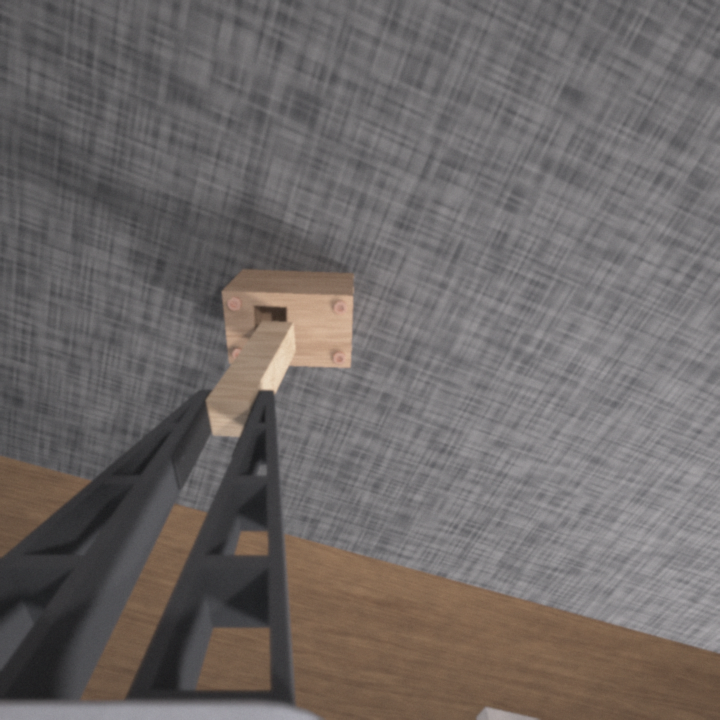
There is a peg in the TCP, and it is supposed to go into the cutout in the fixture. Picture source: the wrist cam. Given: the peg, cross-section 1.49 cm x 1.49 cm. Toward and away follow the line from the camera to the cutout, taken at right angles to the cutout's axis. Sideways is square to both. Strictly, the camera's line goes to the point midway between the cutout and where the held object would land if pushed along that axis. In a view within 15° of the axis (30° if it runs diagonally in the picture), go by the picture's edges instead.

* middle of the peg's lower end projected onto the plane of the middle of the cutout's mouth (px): [279, 334]
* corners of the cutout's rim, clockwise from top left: [253, 306], [286, 307], [287, 337], [255, 336]
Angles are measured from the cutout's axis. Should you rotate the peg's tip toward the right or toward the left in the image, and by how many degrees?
Toward the left, 3.4°
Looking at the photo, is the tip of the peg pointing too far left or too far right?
It's pointing too far right.
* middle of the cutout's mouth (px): [270, 322]
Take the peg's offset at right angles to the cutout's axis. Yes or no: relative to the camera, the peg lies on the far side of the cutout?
Yes
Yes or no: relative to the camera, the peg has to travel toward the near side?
Yes
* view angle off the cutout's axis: 23.4°
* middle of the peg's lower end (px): [279, 336]
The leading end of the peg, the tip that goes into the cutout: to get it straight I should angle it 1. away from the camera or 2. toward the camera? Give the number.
1
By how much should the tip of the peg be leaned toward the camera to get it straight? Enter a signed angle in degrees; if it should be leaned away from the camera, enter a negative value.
-5.3°
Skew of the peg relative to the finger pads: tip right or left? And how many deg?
right, 5.4°
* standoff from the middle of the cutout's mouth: 0.23 cm
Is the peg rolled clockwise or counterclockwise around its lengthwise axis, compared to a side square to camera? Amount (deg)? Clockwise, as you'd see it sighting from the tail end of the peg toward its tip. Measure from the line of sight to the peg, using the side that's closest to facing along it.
counterclockwise, 31.7°
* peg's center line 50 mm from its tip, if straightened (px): [257, 387]
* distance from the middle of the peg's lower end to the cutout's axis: 0.74 cm
